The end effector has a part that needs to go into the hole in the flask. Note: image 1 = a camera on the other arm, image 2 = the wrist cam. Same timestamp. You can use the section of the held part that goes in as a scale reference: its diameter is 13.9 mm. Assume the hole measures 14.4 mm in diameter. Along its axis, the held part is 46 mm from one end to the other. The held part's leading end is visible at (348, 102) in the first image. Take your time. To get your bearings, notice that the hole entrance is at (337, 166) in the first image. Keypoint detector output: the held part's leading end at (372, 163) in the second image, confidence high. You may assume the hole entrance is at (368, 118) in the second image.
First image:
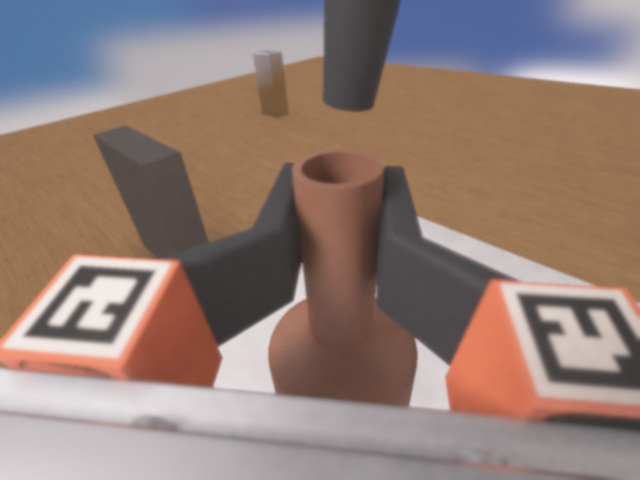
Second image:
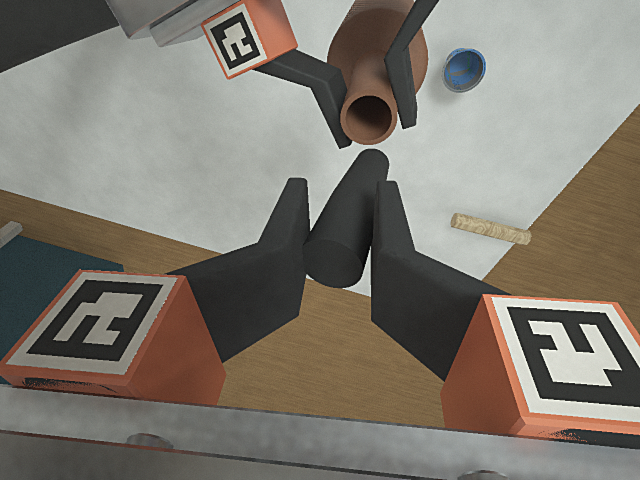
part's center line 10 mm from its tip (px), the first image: (355, 47)
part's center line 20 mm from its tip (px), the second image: (357, 199)
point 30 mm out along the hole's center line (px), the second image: (361, 167)
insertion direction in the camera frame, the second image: [0.16, -0.66, 0.74]
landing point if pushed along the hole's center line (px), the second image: (373, 150)
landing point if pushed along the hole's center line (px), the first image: (348, 145)

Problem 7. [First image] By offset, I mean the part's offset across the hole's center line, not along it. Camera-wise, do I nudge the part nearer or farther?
nearer

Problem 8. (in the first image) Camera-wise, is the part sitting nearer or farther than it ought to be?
farther

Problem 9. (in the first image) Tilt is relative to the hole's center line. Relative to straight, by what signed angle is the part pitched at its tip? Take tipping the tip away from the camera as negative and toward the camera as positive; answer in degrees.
-4°

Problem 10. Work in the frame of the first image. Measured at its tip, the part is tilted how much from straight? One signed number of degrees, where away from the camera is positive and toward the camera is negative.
+4°

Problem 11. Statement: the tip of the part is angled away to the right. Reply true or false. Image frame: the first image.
false

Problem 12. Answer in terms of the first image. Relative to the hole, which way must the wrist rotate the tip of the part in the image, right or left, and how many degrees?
Right, 8 degrees
